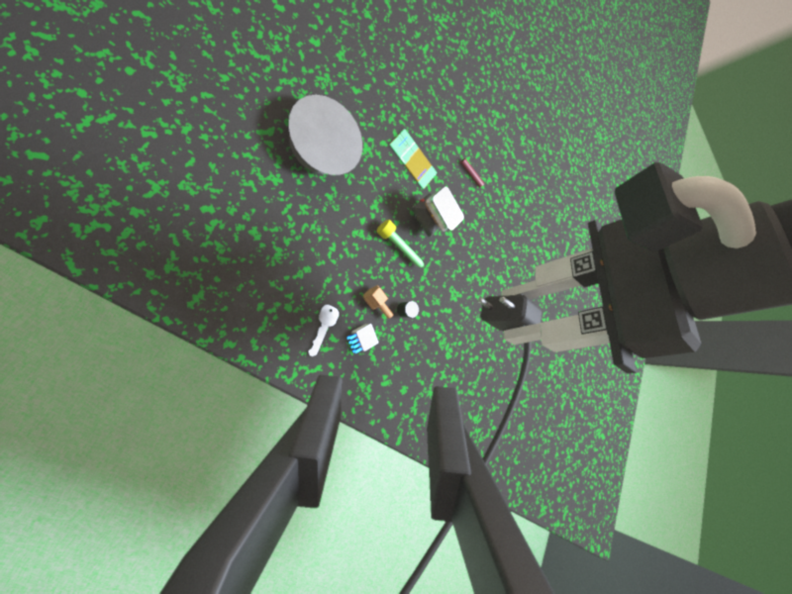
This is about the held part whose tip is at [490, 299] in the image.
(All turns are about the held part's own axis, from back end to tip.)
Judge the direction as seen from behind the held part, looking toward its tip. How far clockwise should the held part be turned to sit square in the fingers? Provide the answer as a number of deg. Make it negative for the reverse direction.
11.7
